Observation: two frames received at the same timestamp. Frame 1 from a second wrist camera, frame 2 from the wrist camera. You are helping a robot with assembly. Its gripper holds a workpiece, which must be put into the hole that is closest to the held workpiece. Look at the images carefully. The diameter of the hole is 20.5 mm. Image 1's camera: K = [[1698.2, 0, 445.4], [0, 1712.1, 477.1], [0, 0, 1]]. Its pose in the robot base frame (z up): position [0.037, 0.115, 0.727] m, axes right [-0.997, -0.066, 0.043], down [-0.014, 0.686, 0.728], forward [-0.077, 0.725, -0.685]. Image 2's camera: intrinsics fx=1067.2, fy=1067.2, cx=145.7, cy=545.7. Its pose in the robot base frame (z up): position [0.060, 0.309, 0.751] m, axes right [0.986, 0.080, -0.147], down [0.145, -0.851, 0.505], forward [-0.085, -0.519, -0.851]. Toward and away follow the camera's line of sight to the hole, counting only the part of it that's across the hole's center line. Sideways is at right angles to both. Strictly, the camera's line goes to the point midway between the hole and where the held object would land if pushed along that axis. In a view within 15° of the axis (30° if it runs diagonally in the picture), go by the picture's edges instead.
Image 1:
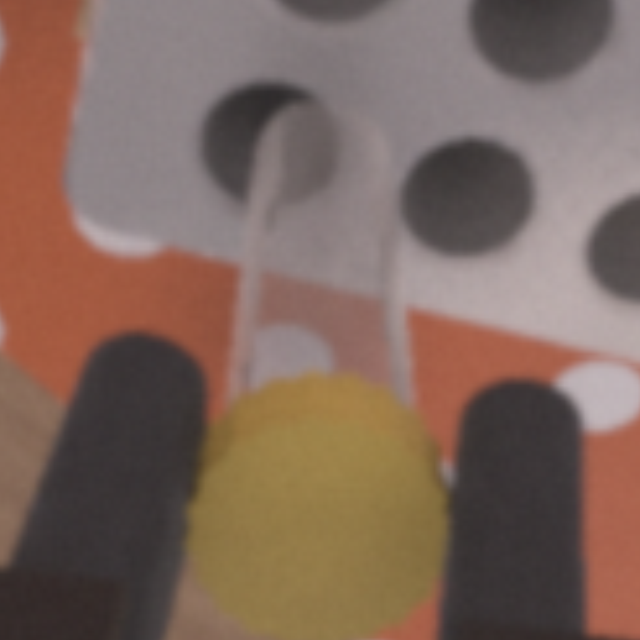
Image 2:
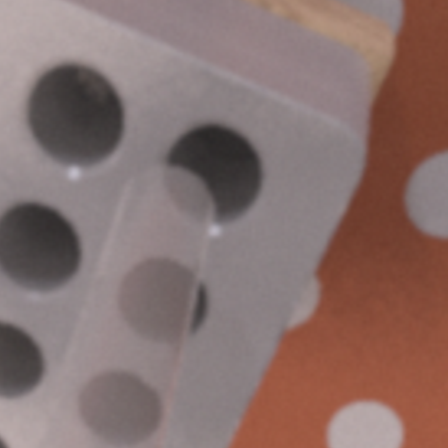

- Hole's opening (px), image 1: (271, 152)
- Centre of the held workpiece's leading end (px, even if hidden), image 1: (322, 163)
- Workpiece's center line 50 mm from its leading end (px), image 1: (321, 311)
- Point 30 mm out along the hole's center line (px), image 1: (272, 267)
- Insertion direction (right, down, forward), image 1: [-0.08, -0.64, 0.76]
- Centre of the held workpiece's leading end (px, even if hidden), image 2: (168, 206)
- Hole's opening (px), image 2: (211, 178)
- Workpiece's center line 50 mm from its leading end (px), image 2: (123, 362)
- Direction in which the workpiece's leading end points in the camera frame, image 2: [0.16, -0.74, 0.66]
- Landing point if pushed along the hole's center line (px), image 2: (176, 190)
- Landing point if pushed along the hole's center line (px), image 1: (320, 131)
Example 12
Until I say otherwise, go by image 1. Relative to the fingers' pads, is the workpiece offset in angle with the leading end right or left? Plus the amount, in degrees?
Left, 5 deg
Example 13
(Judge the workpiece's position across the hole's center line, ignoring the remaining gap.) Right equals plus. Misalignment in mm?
7.2 mm
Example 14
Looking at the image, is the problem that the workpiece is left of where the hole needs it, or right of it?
It's right of it.
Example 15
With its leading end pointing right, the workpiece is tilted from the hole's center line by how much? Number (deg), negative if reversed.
2
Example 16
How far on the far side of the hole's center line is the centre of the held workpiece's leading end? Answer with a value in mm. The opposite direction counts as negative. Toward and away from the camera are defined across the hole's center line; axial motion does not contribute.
-3.2
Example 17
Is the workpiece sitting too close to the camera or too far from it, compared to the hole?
Too close
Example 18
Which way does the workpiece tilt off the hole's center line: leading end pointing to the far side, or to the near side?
Far side
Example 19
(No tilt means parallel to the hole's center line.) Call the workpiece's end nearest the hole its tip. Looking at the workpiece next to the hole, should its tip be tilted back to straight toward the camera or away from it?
Its tip should be tilted back toward the camera.
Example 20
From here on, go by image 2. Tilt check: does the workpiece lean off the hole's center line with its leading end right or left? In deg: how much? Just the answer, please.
Left, 5 deg
